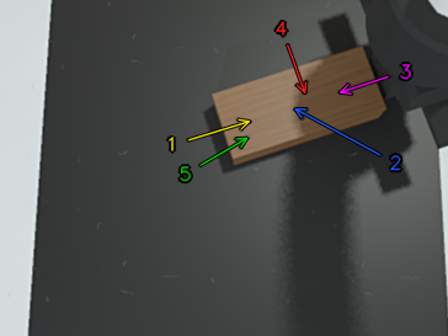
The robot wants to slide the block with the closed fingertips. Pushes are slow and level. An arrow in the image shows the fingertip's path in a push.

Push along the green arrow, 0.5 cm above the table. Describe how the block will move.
It slides along with almost no turn.
